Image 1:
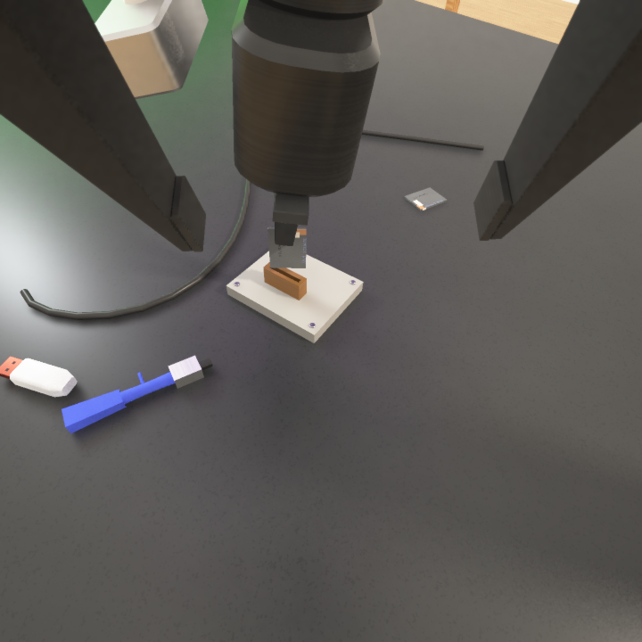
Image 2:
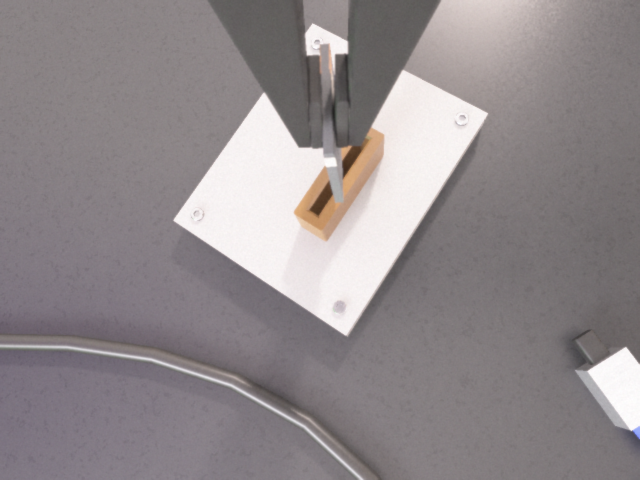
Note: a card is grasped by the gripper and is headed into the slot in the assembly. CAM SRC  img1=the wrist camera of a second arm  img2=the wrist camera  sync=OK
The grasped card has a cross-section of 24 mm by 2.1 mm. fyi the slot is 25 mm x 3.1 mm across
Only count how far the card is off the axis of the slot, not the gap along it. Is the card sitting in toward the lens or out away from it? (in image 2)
out
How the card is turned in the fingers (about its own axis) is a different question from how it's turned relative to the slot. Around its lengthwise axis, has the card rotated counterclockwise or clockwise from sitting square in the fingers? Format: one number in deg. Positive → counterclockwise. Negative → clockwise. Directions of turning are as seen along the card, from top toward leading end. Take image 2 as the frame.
0.2
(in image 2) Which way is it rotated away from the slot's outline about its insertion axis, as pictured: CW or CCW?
CCW
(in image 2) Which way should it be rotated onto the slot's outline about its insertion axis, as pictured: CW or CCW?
CW
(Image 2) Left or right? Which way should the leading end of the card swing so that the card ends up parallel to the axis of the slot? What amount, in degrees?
0.0°
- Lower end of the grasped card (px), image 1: (288, 267)
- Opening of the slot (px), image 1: (284, 273)
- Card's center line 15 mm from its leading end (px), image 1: (287, 249)
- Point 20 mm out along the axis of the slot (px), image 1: (284, 250)
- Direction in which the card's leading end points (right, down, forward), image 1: [-0.04, 0.66, 0.75]
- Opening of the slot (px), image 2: (339, 173)
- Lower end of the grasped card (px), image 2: (337, 158)
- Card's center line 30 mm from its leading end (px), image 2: (327, 102)
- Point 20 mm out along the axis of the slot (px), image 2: (333, 143)
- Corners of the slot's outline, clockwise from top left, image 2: (359, 133), (369, 138), (318, 215), (308, 209)
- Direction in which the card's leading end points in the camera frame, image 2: [0.13, 0.22, 0.97]
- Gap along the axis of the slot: 5 mm
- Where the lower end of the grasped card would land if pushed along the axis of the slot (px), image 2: (339, 165)
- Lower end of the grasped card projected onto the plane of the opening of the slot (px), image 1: (288, 273)
